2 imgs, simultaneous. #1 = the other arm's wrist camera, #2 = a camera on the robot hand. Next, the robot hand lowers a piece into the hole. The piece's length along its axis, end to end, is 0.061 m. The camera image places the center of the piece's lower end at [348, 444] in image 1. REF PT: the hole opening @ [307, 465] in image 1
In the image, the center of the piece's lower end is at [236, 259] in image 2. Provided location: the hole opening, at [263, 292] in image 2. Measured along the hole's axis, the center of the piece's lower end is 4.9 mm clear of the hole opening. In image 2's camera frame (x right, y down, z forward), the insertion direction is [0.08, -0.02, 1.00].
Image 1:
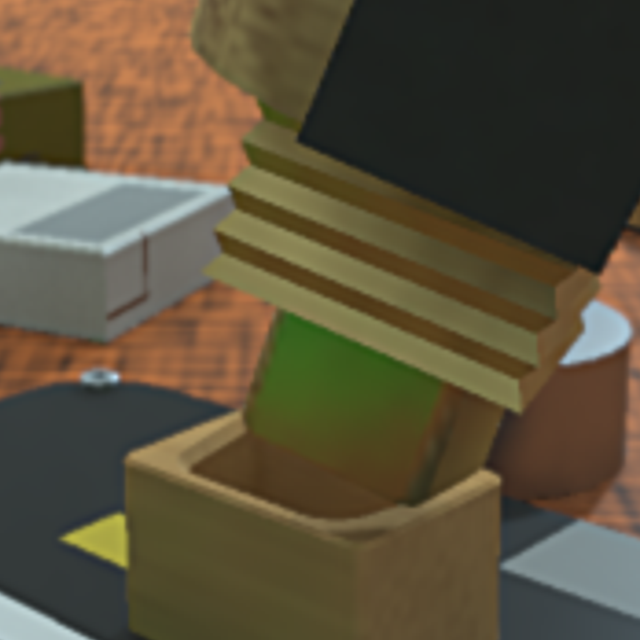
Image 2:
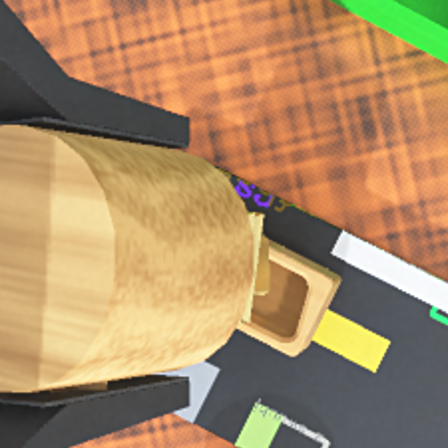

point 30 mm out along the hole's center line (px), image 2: [227, 301]
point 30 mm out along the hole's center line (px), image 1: [305, 90]
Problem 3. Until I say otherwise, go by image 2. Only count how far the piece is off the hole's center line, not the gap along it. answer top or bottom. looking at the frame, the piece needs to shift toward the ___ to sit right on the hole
bottom
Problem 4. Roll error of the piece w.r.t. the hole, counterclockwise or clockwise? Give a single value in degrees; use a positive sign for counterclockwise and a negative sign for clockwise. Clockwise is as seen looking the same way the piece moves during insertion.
19
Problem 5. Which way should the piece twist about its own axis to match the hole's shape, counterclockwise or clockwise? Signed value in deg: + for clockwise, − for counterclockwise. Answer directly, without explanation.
19
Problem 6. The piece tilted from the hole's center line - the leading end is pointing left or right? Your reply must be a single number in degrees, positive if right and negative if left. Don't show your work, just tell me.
17
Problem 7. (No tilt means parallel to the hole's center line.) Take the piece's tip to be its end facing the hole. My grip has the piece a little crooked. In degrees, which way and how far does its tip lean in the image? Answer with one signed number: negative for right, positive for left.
-17°
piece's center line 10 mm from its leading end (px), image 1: [390, 324]
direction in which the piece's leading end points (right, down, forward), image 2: [0.38, 0.00, 0.93]
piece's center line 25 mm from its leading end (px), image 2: [161, 259]
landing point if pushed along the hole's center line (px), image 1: [347, 507]
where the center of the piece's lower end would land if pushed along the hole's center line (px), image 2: [241, 259]
